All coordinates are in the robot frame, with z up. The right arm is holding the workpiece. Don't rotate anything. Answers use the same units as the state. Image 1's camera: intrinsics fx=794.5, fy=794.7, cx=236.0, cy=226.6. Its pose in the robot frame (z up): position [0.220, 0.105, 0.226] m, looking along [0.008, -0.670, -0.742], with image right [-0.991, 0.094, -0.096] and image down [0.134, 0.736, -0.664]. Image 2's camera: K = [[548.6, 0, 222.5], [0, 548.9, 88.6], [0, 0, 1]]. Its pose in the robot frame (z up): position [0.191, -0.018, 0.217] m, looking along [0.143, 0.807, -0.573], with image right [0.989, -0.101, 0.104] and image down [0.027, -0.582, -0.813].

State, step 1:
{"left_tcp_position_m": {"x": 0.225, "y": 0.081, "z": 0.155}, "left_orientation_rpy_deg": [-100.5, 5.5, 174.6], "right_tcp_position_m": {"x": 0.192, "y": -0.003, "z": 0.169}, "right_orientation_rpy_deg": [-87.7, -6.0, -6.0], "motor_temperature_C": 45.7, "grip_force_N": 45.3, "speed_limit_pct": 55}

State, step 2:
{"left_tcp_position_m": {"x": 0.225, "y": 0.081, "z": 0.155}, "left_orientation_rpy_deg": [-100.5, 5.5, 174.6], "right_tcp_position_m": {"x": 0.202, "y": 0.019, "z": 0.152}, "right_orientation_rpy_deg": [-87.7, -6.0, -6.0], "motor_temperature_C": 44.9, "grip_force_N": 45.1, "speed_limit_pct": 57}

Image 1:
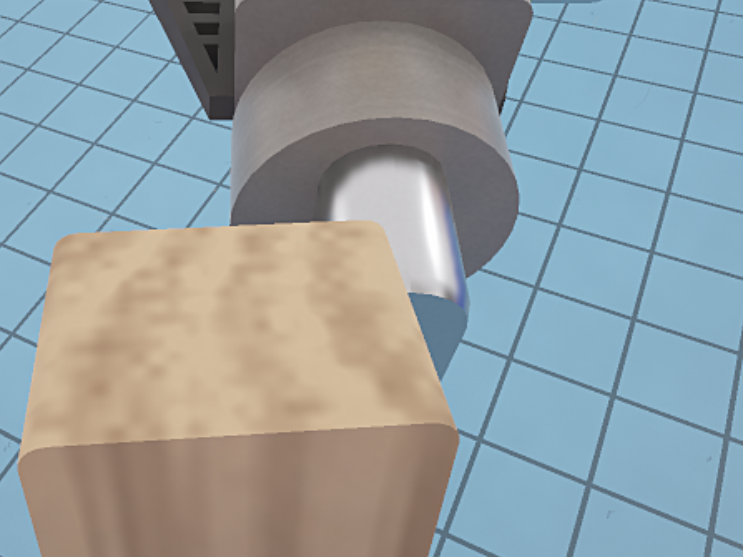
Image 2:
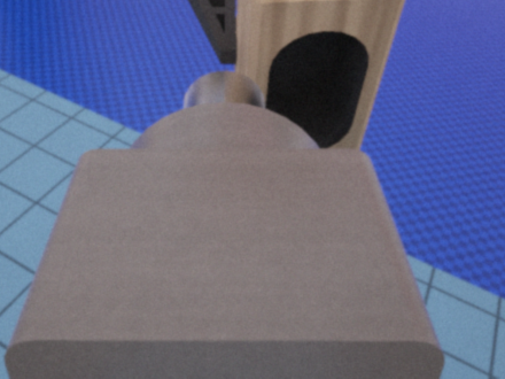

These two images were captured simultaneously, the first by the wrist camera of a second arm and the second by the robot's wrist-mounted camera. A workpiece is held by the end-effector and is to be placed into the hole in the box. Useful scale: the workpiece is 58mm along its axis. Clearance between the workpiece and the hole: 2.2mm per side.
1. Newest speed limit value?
57%

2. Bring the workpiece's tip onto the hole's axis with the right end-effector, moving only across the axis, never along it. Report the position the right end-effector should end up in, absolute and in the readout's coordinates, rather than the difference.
{"x": 0.220, "y": 0.018, "z": 0.155}

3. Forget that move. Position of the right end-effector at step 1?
{"x": 0.192, "y": -0.003, "z": 0.169}
